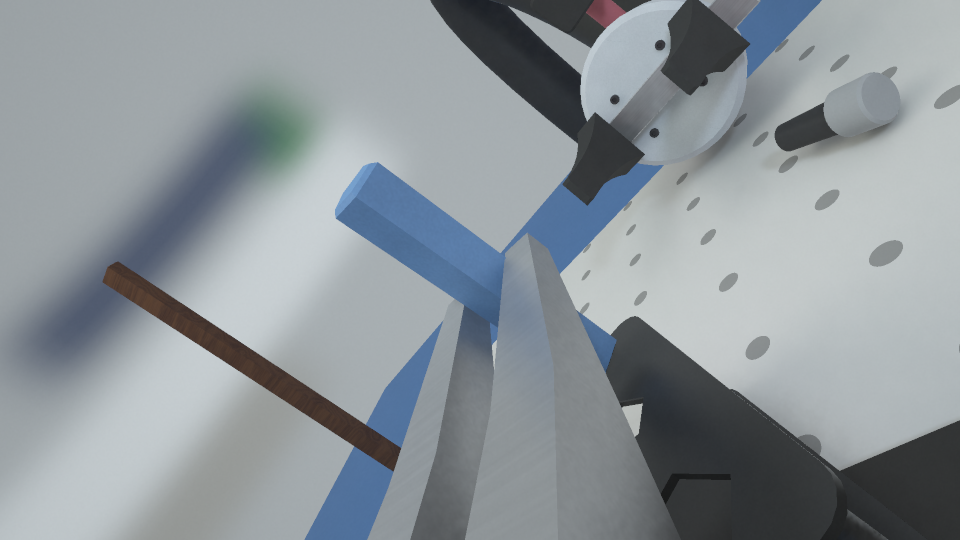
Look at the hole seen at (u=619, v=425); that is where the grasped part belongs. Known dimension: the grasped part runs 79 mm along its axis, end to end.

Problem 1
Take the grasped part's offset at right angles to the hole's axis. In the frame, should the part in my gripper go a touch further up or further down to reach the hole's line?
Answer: down
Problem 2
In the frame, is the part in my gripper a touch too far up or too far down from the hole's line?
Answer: up
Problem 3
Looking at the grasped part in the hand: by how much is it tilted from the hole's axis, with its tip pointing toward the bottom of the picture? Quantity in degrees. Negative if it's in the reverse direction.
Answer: -1
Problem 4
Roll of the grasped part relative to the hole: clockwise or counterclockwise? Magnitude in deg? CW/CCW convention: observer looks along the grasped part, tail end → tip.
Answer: 22° clockwise
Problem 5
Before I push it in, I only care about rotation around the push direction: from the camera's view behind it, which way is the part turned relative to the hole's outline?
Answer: Clockwise
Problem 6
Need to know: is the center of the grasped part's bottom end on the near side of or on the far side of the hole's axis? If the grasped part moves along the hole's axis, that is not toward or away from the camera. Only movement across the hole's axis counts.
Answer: Far side
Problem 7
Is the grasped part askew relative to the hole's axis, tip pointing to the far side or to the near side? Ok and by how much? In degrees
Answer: 14° to the far side
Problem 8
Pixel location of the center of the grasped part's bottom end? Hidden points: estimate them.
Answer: [596, 358]
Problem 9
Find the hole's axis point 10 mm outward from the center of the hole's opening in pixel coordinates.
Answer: [587, 402]
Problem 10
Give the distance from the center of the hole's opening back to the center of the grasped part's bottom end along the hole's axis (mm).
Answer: 6.3
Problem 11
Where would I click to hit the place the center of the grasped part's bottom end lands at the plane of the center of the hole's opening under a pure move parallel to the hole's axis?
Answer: [614, 371]
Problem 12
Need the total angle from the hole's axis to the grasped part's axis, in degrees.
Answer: 14
